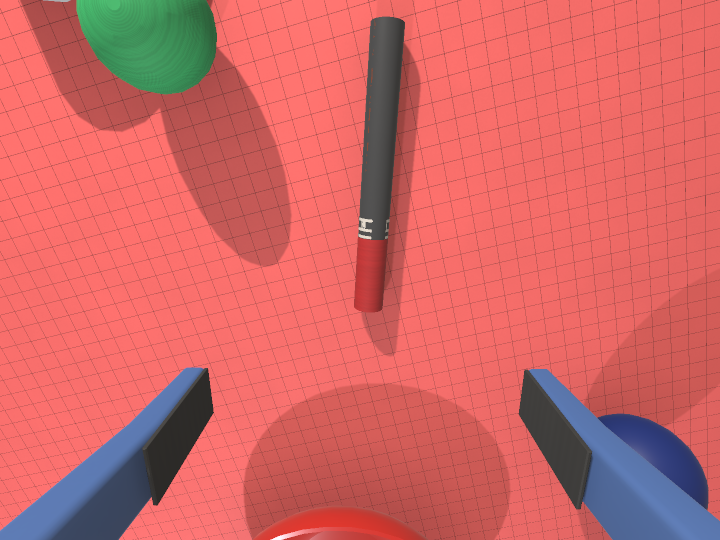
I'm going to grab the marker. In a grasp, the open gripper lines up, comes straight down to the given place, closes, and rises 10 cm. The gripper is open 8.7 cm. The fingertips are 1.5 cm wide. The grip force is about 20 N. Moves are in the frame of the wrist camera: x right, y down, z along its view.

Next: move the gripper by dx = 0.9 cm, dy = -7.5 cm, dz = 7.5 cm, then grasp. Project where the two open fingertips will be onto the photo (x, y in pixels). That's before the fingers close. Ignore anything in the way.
[290, 184] and [471, 183]

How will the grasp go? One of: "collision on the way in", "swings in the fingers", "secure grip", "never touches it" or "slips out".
never touches it
